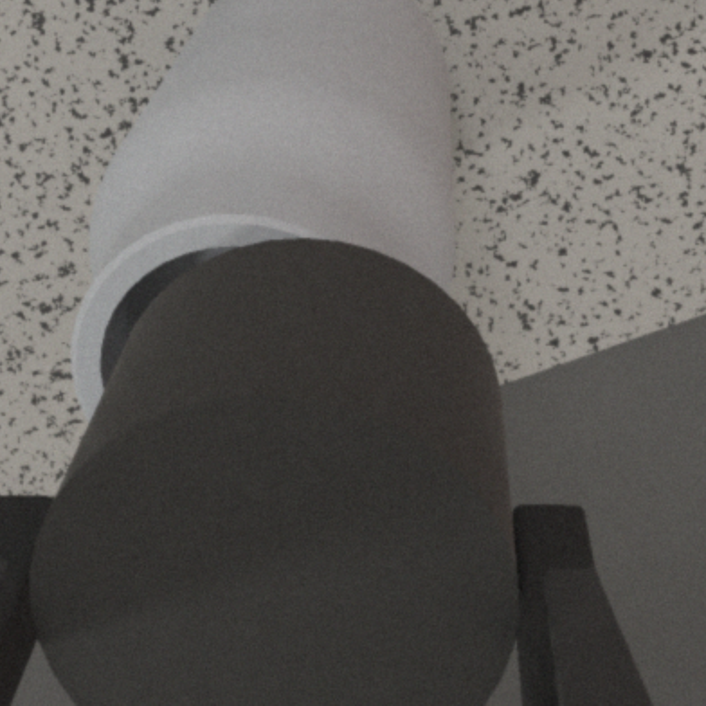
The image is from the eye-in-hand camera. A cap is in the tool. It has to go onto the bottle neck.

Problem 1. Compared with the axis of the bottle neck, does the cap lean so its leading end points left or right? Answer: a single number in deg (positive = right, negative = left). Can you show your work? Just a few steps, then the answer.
Leading end at (308, 413)
20 mm back along its center line: (287, 535)
If it were straight, that would be at (288, 536)
The difference has a component of 1.1 px left
At about 11.56 px/mm, that's 1.1 / 11.56 = 0.1 mm
Its tail end leans asin(0.1 / 20) = 0° that way
=> 0
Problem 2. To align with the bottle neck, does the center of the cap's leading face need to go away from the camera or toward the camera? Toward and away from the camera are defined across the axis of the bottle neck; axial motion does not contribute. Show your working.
Leading end at (308, 413), bottle neck at (240, 373)
Gap along the axis ≈ 3.0 mm
Pushed straight on, it lands at (311, 398)
Its miss has a component of 10.3 px away from the camera
Scale that way ≈ 8.5 px/mm
Offset = 10.3 / 8.5 = 1.2 mm
=> Toward
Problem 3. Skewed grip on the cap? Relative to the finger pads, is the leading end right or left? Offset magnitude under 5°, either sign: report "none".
none
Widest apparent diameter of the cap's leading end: 387 px
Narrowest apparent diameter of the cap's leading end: 333 px
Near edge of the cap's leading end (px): (348, 241)
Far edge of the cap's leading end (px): (273, 569)
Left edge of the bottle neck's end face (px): (77, 341)
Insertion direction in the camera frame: [0.00, -0.36, 0.93]
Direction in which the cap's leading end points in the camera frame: [0.00, -0.36, 0.93]
